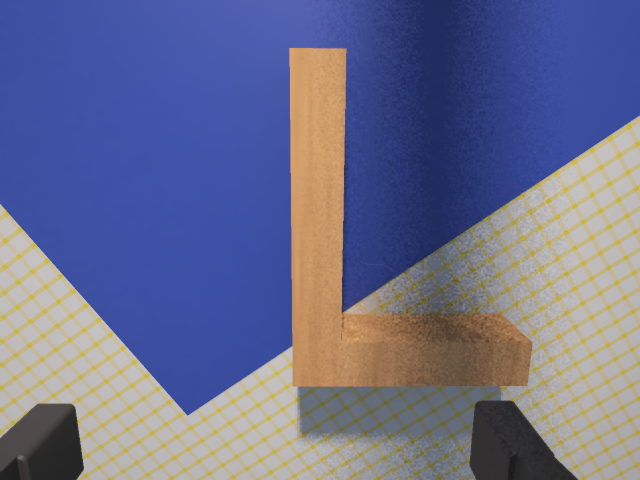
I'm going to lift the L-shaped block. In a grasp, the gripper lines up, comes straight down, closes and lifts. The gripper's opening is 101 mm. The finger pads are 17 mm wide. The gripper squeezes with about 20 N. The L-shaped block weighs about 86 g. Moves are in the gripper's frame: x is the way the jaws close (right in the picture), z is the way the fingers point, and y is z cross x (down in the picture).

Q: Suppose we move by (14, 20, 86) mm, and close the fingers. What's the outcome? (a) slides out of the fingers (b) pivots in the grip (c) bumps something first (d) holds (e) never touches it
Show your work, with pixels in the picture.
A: Open fingertips: (216, 350) and (432, 348)
Their height above the table: 15 mm
Way in: a finger hits the L-shaped block at (462, 385).
Answer: c
